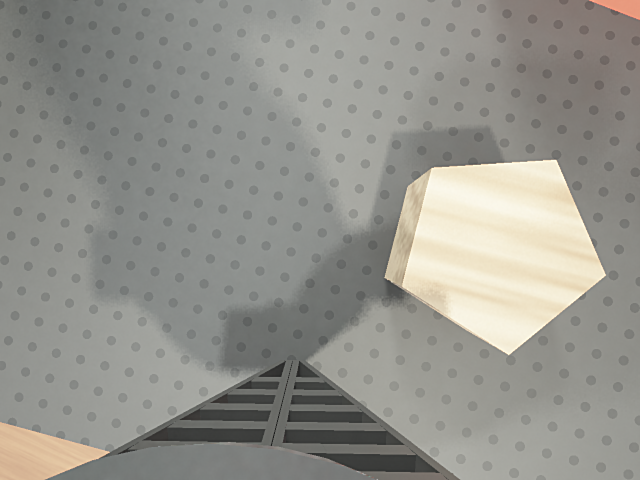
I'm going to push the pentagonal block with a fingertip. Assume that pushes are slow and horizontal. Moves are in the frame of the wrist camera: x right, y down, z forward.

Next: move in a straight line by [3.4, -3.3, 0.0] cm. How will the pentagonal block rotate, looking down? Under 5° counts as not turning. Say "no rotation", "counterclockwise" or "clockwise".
clockwise
